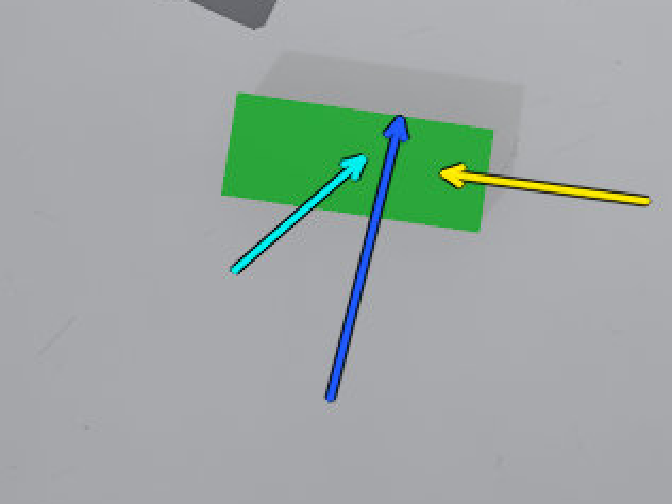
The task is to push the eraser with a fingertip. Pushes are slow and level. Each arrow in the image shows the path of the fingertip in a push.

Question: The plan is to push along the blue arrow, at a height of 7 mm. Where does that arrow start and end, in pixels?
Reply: From (330, 398) to (400, 119)

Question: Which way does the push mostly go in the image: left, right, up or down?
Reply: up

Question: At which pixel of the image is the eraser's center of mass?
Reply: (360, 162)

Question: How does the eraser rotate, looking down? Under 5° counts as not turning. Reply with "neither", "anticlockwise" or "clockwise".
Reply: anticlockwise
